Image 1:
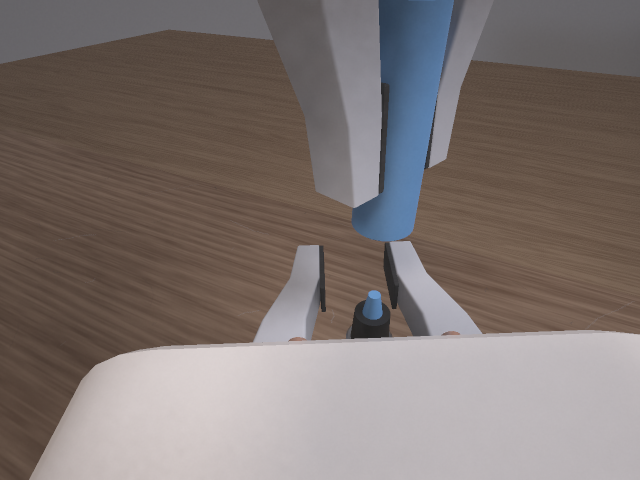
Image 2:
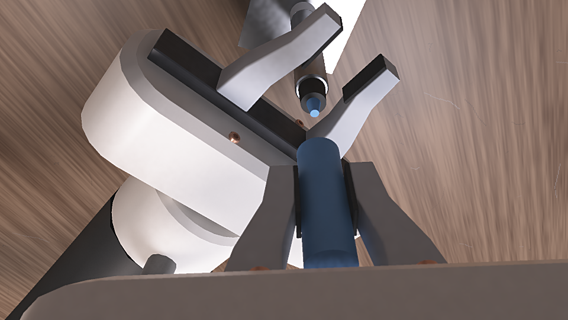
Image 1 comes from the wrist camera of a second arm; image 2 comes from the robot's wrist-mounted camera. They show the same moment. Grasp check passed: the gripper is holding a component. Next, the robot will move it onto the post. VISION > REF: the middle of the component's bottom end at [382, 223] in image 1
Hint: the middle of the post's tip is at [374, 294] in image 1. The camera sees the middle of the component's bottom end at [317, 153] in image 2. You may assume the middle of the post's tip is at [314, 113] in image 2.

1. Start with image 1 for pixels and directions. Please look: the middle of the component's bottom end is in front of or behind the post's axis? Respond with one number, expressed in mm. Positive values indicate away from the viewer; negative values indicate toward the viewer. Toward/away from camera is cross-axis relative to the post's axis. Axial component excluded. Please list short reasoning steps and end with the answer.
Image 1: leading end at [382, 223], post at [374, 294]
Image 2: leading end at [317, 153], post at [314, 113]
Let g be the gap along the axis, d the offset away from image 1's camera, and s the offset to the right in image 1
s ≈ -0.2 mm
In image 1 it looks 17.6 mm out along the axis: 0.72 g + 0.69 d = 17.6
In image 2 it looks 14.3 mm out along the axis: 0.58 g - 0.41 d + 0.71 s = 14.3
Solving: g = 24.7 mm, d = -0.3 mm
Answer: -0.3
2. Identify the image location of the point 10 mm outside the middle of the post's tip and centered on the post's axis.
[377, 268]
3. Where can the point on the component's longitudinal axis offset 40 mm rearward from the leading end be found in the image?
[403, 49]
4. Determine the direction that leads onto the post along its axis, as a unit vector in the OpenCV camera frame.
[-0.01, 0.81, 0.59]
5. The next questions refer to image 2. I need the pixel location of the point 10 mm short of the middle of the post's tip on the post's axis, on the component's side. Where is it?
[316, 128]
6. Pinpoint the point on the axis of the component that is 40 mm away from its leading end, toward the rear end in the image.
[328, 241]
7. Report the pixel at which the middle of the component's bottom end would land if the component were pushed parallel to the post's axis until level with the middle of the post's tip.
[313, 113]
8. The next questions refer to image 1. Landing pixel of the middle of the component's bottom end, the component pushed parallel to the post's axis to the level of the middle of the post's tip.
[373, 295]
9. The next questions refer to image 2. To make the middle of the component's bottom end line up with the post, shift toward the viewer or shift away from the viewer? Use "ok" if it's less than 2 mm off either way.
ok
